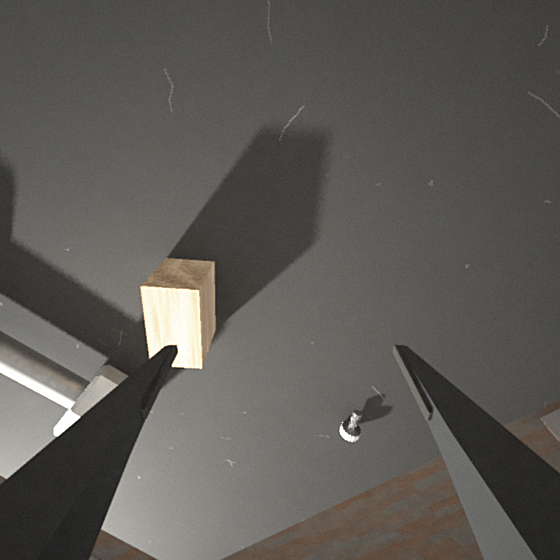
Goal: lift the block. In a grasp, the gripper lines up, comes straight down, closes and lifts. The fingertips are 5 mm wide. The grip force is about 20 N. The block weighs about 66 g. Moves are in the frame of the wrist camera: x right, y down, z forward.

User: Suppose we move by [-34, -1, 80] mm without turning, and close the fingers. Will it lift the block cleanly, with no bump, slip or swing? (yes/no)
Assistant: no

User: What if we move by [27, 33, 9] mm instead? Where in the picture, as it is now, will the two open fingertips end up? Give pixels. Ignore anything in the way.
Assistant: [239, 410] and [442, 411]

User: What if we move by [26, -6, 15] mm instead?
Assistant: [238, 330] and [434, 330]

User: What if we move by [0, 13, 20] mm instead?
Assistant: [190, 365] and [379, 365]

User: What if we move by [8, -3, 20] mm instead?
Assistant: [205, 334] and [394, 334]
